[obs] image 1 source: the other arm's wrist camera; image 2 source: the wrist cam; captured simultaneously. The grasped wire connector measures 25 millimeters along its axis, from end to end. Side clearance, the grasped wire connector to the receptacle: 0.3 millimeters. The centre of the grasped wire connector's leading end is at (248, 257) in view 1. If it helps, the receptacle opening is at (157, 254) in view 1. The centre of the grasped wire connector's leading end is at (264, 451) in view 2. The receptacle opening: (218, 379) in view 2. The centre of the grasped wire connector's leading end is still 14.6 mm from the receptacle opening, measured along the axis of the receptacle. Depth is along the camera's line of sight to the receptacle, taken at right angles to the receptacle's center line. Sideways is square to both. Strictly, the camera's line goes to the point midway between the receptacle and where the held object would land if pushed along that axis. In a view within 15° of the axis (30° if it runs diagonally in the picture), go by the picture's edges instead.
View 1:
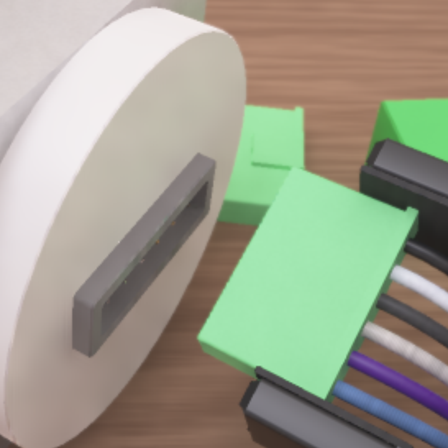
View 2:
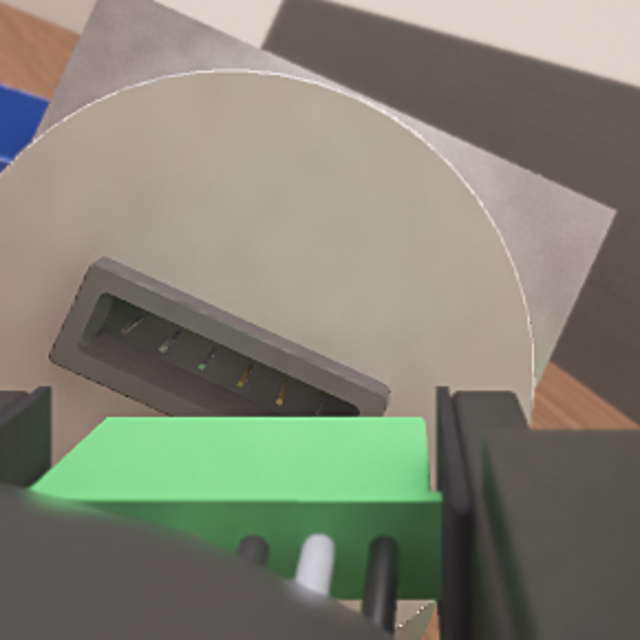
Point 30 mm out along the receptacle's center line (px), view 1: (302, 326)
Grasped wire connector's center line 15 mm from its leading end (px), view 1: (321, 290)
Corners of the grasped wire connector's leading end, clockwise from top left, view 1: (292, 164), (296, 183), (203, 352), (196, 338)
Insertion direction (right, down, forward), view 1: [-0.82, -0.37, 0.43]
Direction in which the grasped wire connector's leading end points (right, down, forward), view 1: [-0.81, -0.35, 0.46]
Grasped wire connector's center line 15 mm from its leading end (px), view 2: (241, 504)
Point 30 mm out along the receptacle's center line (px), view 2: (156, 472)
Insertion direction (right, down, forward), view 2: [0.00, 0.00, 1.00]
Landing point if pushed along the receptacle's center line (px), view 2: (281, 408)
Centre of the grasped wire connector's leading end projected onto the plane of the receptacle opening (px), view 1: (181, 225)
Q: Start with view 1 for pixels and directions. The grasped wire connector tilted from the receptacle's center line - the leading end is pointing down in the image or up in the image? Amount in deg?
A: 0.4° down
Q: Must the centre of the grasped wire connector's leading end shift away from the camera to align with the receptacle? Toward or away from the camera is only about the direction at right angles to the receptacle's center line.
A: No
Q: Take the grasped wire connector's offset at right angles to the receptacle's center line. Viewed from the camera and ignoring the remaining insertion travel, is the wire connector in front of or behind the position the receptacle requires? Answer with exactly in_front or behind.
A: behind
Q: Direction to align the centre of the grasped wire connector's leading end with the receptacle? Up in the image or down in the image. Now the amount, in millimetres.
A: 7.2 mm down
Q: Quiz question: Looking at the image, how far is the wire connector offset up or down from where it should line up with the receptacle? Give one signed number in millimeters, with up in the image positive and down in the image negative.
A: +7.2 mm
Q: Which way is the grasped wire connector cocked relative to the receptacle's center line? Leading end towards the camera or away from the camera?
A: Away
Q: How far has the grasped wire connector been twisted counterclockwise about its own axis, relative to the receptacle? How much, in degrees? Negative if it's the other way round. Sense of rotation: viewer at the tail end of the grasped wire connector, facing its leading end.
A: 24.5
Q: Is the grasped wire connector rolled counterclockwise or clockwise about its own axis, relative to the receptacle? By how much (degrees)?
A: 24.5° counterclockwise
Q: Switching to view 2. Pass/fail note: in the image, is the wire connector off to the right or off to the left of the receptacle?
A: Off to the right
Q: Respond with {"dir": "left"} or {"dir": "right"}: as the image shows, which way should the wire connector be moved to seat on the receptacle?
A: {"dir": "left"}
